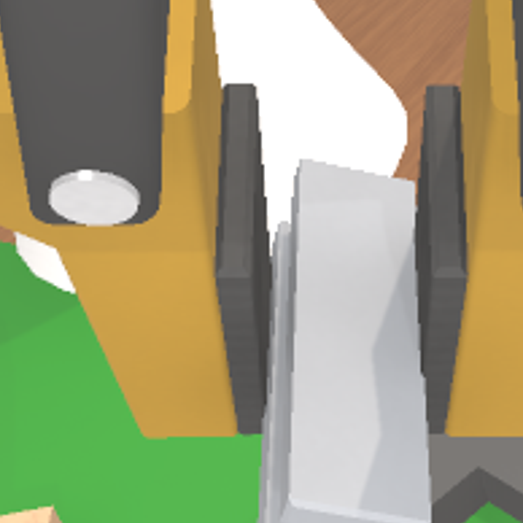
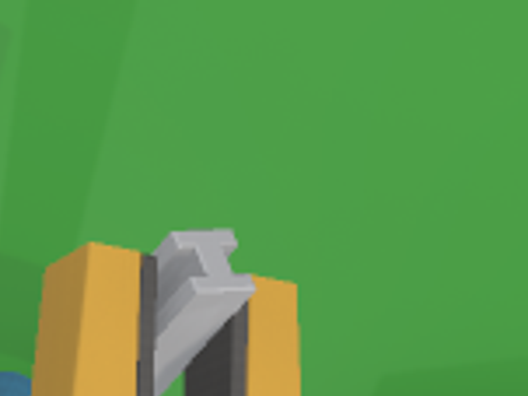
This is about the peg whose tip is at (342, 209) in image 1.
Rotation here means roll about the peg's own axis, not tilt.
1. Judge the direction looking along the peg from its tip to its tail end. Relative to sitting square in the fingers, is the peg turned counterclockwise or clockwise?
counterclockwise
